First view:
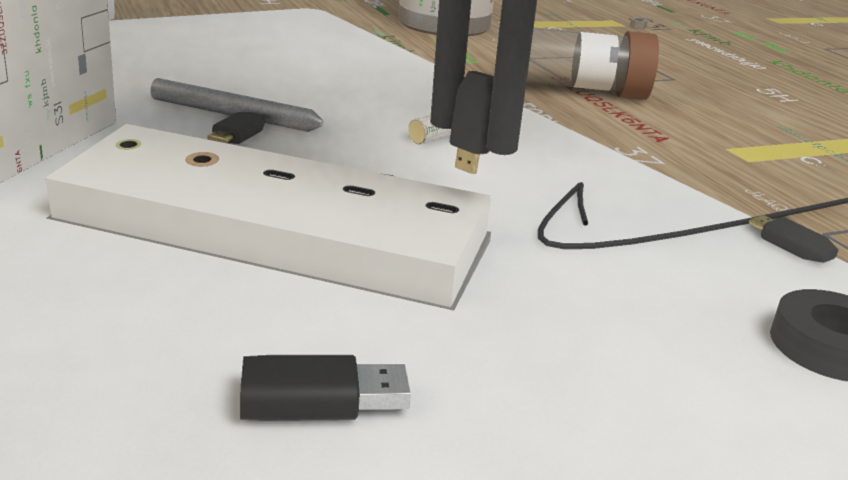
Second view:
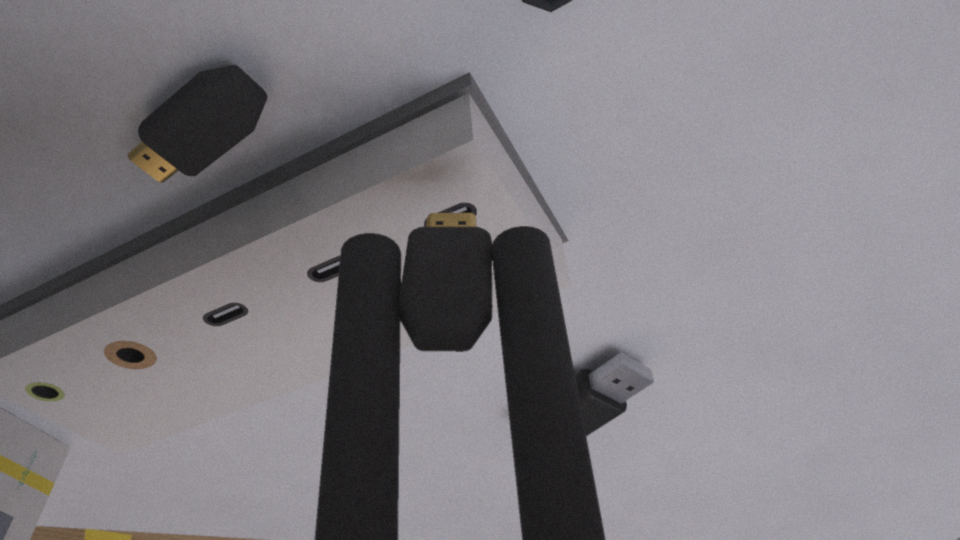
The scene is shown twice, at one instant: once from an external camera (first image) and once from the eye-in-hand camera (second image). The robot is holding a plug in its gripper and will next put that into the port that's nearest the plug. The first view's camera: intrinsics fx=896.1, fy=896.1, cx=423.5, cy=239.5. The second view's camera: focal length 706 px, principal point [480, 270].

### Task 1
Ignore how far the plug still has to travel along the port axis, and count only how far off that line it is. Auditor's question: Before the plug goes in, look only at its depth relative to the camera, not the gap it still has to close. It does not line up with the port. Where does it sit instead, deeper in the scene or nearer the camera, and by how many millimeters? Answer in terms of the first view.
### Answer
Deeper in the scene, 7.0 mm

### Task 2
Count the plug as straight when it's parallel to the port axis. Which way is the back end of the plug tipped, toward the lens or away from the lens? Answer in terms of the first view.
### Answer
Away from the lens

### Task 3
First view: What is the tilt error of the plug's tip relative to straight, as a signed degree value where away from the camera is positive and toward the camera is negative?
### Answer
-11°

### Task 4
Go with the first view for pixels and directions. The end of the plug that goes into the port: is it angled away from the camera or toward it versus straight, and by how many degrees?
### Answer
Toward the camera, 11°

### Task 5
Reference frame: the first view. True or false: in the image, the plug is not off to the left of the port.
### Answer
True

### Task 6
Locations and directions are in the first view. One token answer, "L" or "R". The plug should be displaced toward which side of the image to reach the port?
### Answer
L

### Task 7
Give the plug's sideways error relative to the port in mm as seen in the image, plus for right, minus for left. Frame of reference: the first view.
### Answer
+6.0 mm

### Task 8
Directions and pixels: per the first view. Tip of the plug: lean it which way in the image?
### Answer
Right

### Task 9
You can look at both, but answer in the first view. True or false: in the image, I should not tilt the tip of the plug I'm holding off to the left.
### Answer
True
